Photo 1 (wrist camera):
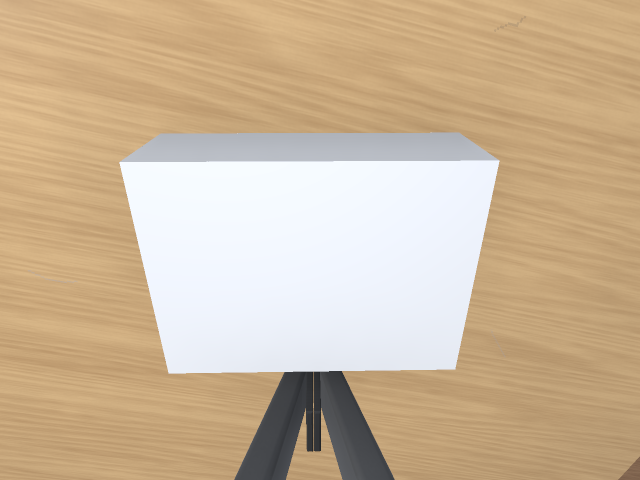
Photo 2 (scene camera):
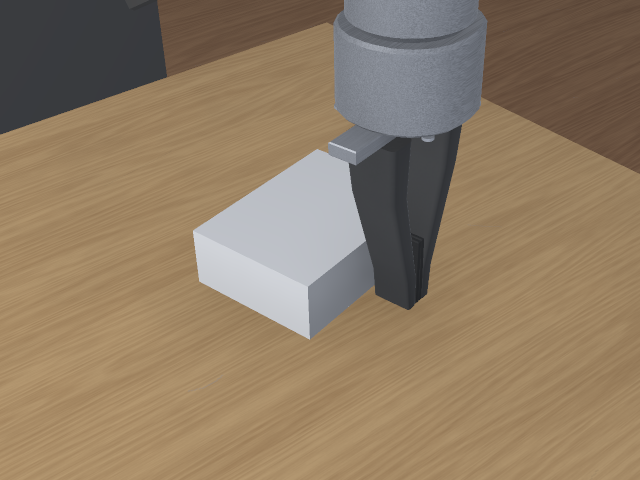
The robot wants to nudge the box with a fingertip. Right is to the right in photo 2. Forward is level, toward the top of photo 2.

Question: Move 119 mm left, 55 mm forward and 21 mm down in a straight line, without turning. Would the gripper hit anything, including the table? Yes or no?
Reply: Yes
